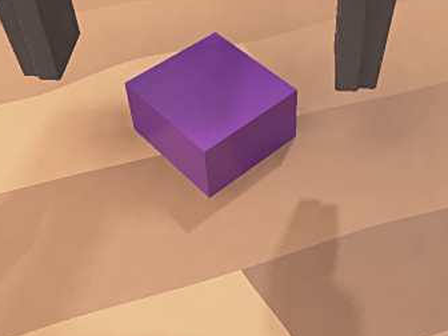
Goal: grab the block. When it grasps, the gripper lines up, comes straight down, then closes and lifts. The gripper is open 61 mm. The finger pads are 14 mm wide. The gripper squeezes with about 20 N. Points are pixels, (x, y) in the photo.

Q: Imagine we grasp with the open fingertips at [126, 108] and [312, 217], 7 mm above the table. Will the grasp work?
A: Yes
